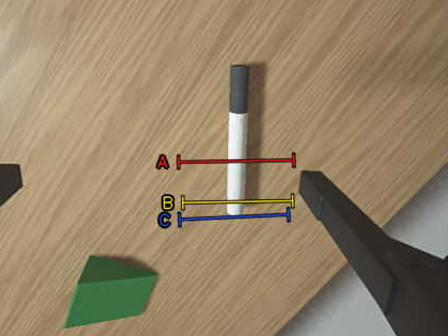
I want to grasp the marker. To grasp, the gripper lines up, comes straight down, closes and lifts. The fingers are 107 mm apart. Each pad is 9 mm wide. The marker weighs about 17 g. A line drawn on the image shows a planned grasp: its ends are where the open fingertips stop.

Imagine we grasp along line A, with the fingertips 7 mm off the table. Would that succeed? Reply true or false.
true
